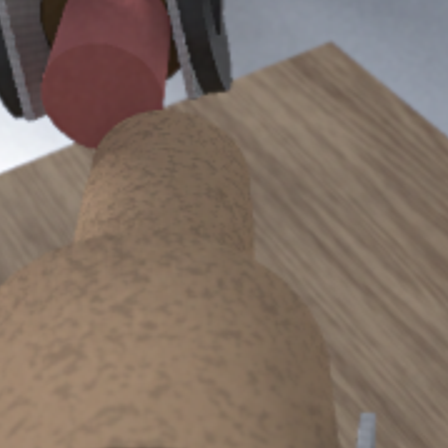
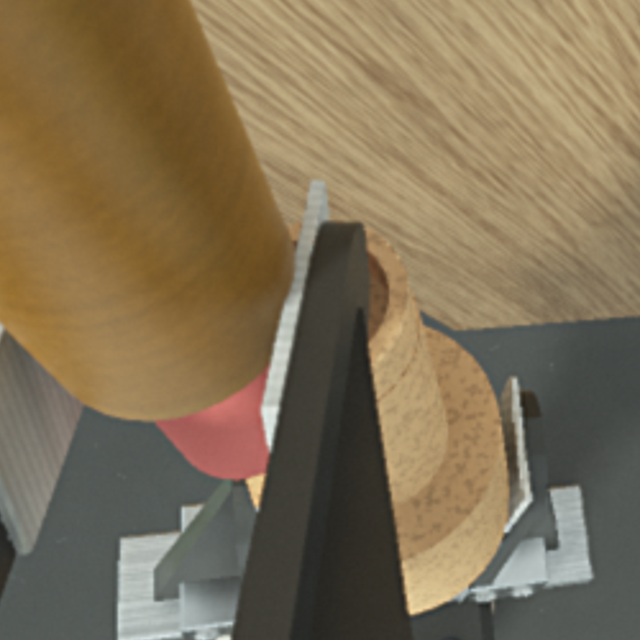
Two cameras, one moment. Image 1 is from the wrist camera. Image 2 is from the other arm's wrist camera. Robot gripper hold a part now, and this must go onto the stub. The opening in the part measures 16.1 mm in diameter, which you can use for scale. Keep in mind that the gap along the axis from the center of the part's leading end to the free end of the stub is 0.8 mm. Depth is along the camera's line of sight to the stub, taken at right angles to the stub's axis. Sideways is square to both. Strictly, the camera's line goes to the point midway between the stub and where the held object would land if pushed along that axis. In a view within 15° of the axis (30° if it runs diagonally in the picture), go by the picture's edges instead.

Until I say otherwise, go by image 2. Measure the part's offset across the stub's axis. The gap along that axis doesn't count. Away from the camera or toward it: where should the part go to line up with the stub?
Toward it
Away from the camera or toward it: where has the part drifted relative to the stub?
Away from it
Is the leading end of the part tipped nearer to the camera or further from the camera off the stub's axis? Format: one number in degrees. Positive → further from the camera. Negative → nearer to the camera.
0
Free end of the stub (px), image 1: (103, 98)
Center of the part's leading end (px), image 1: (171, 179)
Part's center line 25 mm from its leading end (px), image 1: (164, 273)
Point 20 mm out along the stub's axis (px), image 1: (89, 167)
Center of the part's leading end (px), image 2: (315, 300)
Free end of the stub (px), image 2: (246, 407)
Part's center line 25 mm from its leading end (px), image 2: (350, 381)
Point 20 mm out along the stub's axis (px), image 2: (285, 465)
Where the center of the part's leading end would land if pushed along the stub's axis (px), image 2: (314, 297)
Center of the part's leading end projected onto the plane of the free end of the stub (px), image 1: (172, 176)
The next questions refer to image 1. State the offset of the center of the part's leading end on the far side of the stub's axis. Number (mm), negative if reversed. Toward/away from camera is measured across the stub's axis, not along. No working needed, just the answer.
9.5
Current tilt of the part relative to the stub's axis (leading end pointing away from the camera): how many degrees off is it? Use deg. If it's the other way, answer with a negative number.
0
